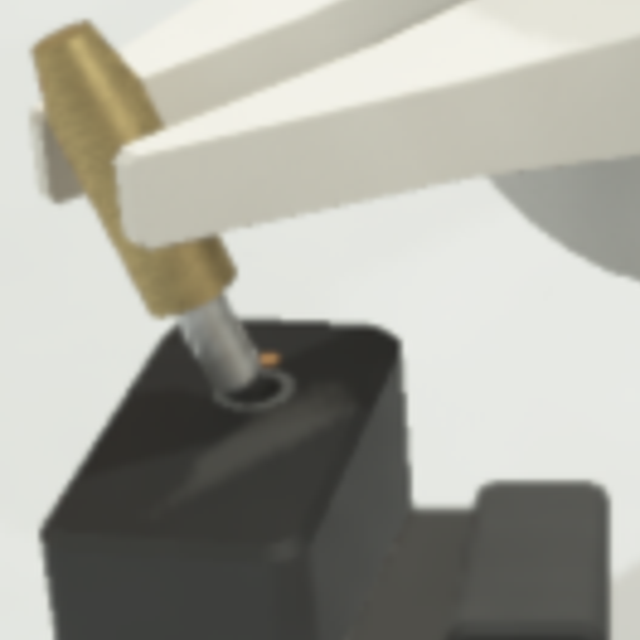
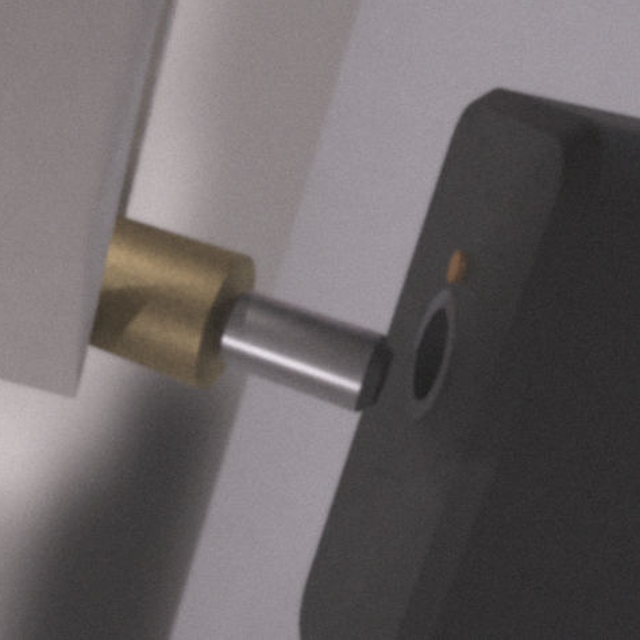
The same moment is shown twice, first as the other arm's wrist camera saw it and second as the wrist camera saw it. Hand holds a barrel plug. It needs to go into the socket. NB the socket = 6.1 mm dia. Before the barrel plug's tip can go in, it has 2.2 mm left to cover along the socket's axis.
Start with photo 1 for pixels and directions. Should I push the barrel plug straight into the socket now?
Not yet. Tilt the barrel plug's back end 20° right and 6° towards the camera, pivoting on its tip. Move the barrel plug 1 mm right and 2 mm away from the camera. Then slide it straight in.
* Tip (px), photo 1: (240, 382)
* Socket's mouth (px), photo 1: (253, 389)
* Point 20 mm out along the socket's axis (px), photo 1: (236, 215)
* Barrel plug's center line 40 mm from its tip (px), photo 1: (62, 39)
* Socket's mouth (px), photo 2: (430, 354)
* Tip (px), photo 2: (383, 378)
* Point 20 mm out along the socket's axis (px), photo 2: (124, 278)
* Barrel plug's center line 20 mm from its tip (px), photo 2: (114, 283)
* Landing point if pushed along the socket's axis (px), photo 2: (417, 386)
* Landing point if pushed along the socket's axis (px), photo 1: (242, 401)
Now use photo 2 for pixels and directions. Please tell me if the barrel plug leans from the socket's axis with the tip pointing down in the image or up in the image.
Down
